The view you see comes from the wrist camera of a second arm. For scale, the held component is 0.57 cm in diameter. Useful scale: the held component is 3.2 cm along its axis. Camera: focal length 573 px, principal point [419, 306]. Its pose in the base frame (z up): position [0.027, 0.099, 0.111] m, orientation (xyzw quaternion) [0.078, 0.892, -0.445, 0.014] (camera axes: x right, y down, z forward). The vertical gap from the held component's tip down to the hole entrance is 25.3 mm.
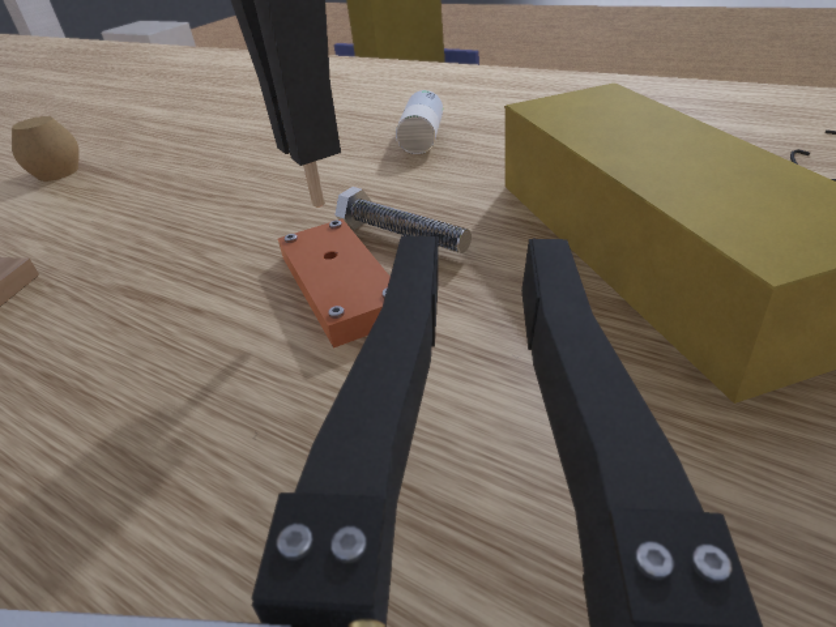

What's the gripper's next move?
It's lined up and straight, so guide it straight in.

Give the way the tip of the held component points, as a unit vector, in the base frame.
[0.00, 0.00, -1.00]

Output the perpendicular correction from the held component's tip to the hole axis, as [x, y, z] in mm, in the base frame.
[0.0, 0.0, 0.0]
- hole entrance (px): [330, 255]
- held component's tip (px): [319, 205]
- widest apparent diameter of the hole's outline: 14 px
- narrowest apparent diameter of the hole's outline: 7 px
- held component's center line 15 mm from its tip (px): [311, 173]
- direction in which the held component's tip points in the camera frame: [0.09, 0.79, 0.60]
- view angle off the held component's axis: 64°
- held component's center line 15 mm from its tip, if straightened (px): [311, 173]
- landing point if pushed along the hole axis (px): [330, 255]
